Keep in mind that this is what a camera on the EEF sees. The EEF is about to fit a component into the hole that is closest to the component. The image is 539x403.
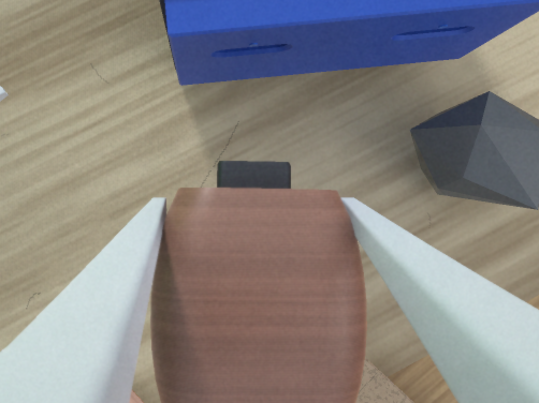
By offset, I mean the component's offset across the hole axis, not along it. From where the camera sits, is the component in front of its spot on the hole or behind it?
in front
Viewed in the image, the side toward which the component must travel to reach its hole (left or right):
Right
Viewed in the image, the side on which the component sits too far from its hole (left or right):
Left
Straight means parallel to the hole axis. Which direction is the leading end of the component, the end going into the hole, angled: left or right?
right
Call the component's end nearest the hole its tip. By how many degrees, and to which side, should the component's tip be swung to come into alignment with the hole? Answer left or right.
6 degrees, left
